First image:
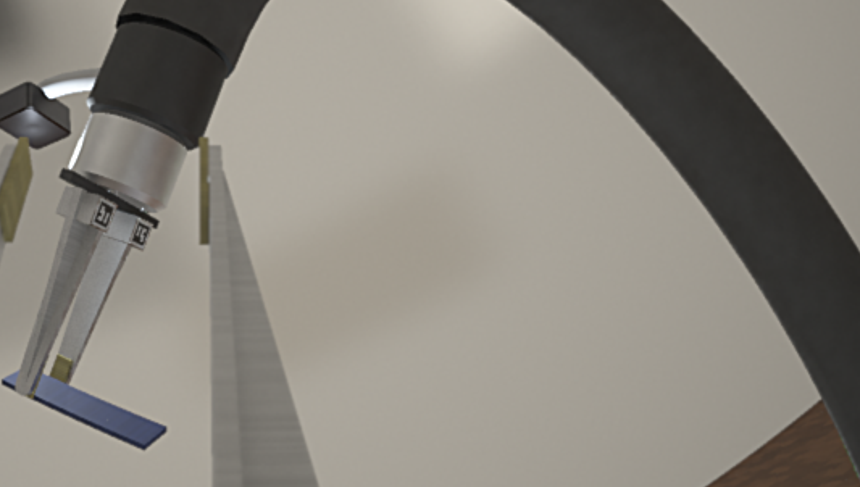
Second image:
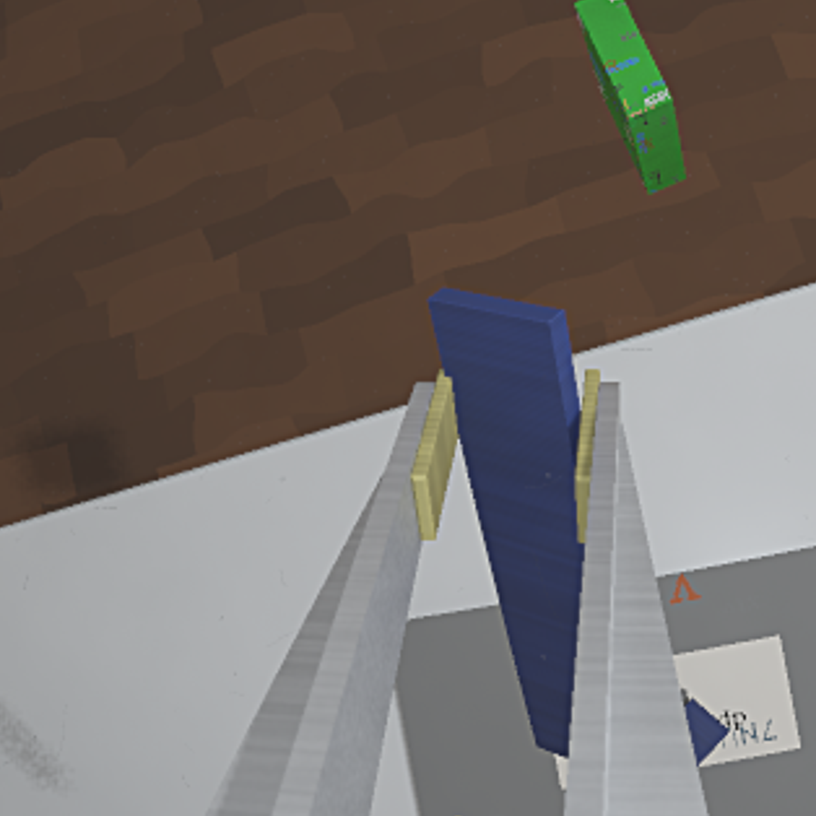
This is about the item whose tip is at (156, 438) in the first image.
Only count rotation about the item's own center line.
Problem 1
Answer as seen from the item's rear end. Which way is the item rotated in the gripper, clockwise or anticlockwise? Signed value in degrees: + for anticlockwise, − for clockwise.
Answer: -29

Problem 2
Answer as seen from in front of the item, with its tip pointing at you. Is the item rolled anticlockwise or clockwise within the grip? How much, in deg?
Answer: 29° anticlockwise

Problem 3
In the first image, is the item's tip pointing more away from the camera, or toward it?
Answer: toward
